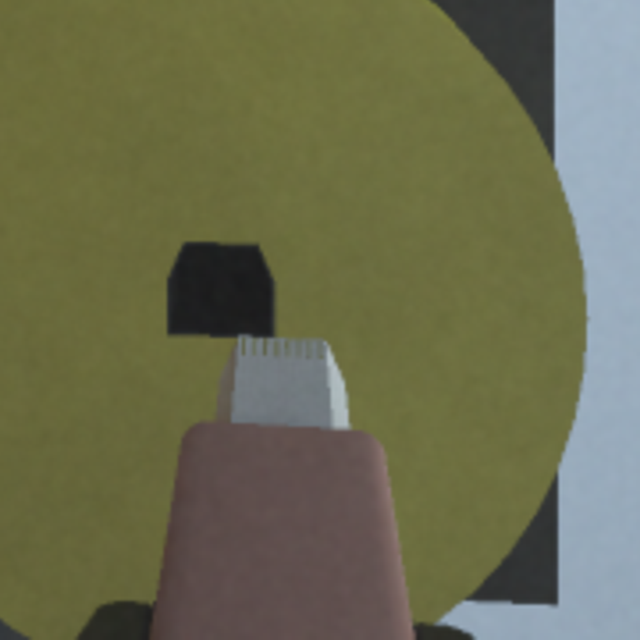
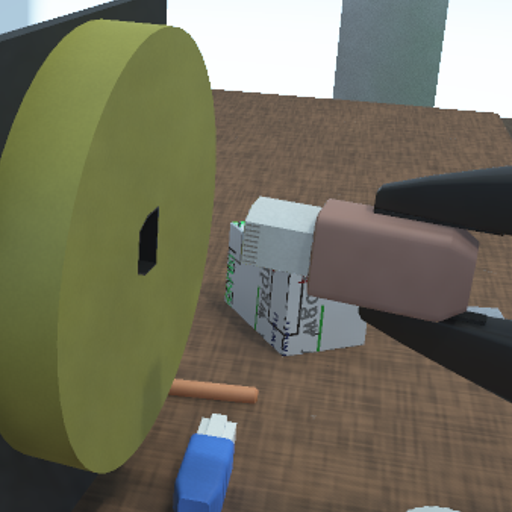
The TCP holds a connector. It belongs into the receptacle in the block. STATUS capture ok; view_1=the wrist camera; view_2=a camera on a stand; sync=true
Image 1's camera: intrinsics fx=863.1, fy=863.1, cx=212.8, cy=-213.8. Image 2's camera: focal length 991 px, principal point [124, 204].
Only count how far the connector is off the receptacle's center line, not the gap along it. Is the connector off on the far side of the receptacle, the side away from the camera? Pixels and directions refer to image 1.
No
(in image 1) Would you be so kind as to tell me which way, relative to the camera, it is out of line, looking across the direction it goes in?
Toward the camera
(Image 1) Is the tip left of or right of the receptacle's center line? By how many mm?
right, 9 mm
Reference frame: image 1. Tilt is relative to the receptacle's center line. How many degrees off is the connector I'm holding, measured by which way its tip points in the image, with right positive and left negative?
2°
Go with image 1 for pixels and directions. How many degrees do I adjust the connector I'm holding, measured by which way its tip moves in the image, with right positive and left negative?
-2°
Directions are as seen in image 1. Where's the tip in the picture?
[281, 391]
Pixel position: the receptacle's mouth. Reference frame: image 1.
[220, 289]
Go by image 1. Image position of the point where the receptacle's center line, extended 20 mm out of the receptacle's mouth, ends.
[214, 372]
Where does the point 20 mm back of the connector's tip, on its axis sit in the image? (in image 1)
[282, 521]
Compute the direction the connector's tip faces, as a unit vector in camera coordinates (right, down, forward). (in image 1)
[0.08, 0.02, 1.00]
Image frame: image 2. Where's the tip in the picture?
[249, 233]
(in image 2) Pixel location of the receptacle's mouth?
[148, 243]
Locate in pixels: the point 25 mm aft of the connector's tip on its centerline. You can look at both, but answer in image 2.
[348, 252]
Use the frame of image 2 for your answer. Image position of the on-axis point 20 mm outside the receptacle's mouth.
[220, 256]
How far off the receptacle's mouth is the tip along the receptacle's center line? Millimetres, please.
28 mm
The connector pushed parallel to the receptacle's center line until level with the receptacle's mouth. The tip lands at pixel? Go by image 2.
[145, 216]
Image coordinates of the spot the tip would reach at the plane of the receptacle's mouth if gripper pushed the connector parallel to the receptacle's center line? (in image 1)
[277, 271]
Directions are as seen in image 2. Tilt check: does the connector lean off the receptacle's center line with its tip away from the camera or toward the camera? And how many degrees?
0°
